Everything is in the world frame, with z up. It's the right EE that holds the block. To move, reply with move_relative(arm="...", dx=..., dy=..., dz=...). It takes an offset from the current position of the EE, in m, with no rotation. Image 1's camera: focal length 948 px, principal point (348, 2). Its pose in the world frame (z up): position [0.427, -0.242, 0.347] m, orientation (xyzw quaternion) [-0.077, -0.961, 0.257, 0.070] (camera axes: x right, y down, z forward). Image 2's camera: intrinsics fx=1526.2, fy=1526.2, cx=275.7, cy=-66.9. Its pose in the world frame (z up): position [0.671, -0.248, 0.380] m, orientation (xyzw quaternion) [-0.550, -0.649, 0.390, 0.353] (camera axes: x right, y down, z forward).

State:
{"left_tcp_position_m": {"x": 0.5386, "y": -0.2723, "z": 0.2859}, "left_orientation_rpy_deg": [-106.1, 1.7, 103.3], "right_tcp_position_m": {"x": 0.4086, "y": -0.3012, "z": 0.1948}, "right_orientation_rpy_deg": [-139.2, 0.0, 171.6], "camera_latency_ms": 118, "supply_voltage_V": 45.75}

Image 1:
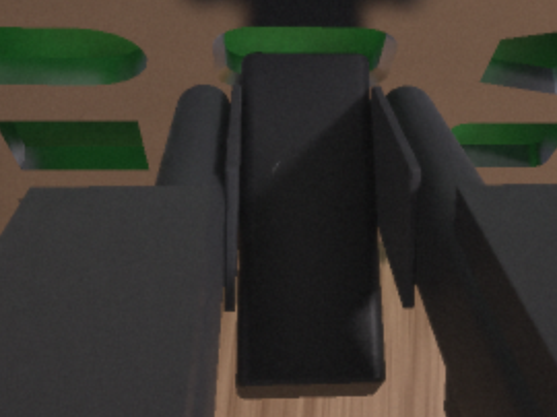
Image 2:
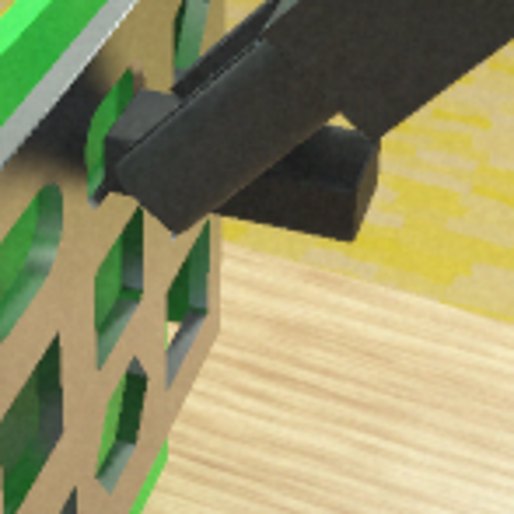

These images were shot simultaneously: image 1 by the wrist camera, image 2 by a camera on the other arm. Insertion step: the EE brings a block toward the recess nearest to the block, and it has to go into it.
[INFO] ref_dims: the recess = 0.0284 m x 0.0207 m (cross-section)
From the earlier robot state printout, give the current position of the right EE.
{"x": 0.4086, "y": -0.3012, "z": 0.1948}
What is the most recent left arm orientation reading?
[-106.1, 1.7, 103.3]
